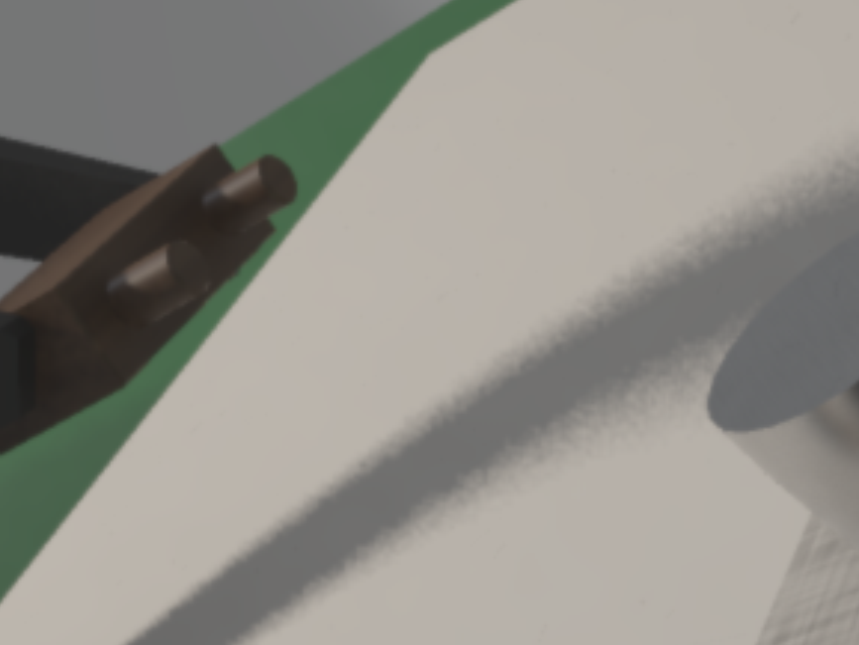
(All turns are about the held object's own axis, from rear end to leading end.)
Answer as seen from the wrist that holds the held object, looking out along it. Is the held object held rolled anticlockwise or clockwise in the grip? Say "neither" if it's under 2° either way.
Clockwise

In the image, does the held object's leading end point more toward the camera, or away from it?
Toward

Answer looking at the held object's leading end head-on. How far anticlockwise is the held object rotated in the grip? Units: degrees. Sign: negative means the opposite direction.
8
